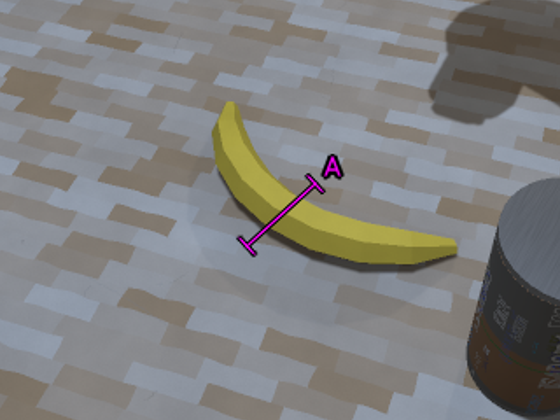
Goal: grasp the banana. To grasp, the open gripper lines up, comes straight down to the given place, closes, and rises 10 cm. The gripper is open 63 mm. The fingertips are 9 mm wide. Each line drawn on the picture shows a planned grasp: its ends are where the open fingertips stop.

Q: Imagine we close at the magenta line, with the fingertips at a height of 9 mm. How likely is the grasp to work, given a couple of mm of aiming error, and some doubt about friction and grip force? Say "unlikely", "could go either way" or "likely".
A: likely
